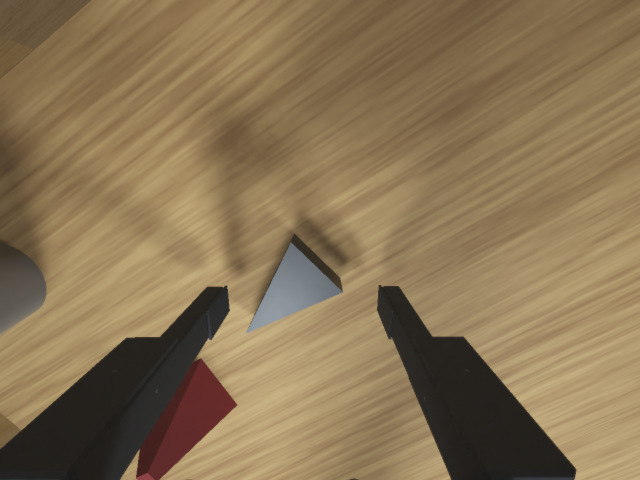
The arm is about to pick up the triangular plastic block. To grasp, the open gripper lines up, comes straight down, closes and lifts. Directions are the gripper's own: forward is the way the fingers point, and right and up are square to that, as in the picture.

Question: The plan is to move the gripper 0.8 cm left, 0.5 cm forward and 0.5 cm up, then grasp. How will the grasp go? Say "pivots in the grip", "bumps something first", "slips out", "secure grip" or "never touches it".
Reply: secure grip
